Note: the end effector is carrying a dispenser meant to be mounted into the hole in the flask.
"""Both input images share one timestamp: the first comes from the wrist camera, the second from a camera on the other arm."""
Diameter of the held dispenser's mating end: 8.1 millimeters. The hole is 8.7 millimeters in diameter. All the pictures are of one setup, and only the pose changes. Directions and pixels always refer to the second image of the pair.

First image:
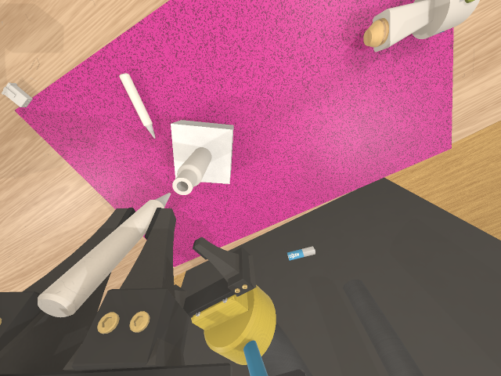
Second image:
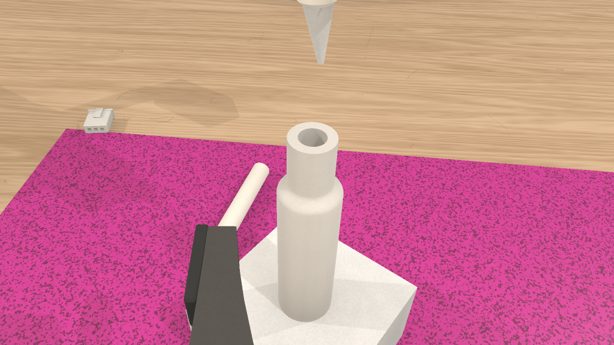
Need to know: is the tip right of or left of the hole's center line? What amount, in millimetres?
Right, 1 mm
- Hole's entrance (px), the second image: (312, 137)
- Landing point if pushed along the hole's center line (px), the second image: (317, 127)

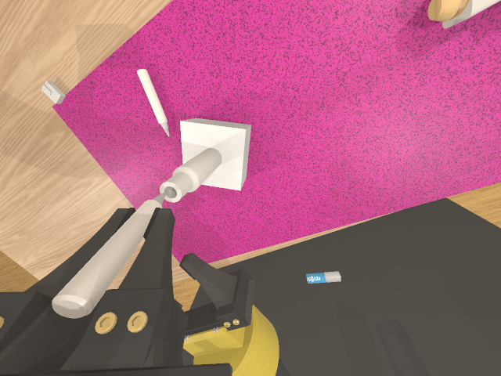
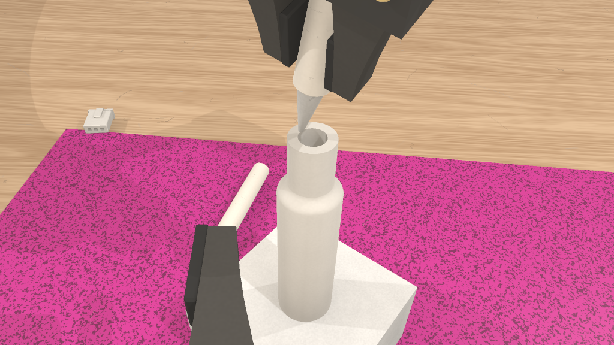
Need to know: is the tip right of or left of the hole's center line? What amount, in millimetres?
Left, 4 mm
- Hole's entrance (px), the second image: (312, 137)
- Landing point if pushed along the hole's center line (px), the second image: (300, 133)

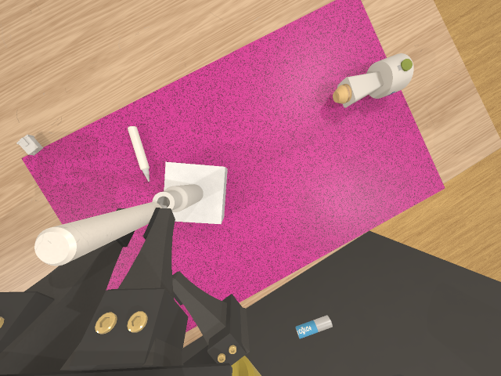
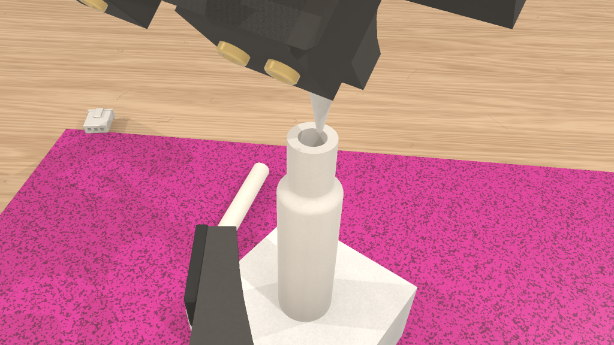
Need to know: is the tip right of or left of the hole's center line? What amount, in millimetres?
Right, 2 mm
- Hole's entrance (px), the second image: (312, 137)
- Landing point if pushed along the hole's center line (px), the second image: (318, 145)
